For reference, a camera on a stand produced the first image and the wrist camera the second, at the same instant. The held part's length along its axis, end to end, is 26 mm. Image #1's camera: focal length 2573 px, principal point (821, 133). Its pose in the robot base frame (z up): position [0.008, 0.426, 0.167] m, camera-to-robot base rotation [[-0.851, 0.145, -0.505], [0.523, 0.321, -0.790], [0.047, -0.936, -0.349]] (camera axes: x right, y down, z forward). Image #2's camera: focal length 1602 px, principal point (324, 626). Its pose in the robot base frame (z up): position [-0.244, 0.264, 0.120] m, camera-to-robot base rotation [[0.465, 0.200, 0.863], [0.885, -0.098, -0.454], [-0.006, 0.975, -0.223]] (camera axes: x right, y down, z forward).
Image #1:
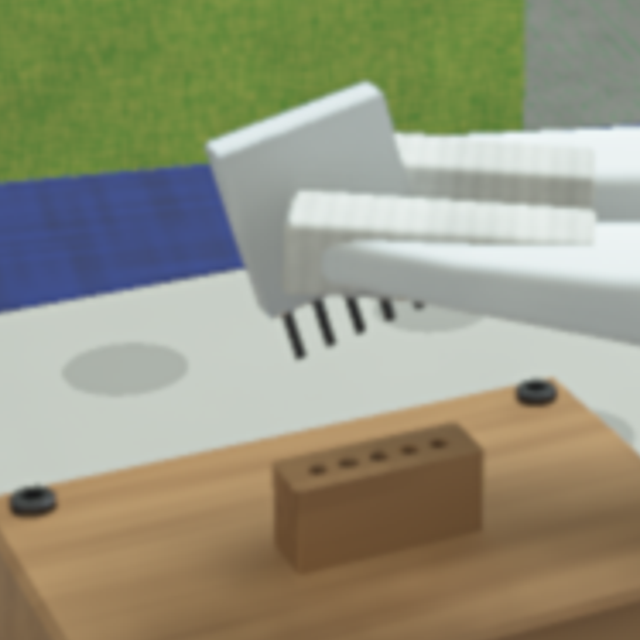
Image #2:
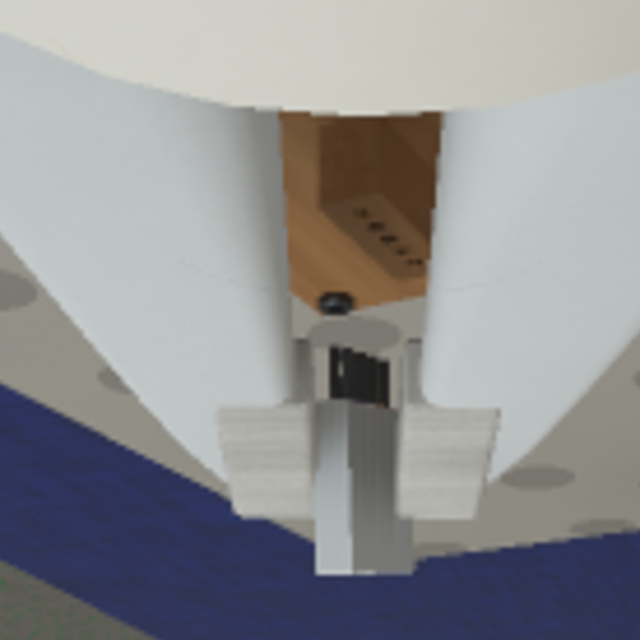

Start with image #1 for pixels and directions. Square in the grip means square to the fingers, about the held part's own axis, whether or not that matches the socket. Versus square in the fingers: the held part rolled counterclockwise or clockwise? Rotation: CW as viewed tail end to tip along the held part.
Counterclockwise
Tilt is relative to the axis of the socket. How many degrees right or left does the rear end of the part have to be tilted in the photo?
15° right.
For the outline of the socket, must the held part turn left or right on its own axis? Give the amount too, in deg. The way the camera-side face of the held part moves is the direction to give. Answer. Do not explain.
2° right
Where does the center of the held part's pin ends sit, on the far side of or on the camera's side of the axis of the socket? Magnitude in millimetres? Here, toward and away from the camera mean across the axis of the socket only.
3.6 mm to the far side
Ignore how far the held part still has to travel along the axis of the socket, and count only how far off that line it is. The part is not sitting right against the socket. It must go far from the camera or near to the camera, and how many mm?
Near to the camera, by 3.6 mm.
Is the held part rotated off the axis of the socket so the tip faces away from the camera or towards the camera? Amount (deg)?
1° away
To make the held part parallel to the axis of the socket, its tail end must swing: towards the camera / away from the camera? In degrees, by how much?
1° away
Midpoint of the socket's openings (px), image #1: (378, 455)
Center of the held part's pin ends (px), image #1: (361, 331)
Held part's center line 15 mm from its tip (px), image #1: (322, 209)
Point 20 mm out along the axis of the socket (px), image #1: (376, 288)
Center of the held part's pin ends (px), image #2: (359, 352)
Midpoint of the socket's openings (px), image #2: (389, 240)
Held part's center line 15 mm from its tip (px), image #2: (364, 481)
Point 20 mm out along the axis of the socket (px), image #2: (389, 400)
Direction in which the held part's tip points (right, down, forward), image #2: [-0.03, -1.00, -0.03]
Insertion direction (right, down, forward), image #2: [0.01, -0.97, 0.22]
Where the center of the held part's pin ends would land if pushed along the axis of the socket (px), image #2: (360, 247)
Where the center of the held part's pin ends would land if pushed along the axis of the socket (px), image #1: (362, 441)
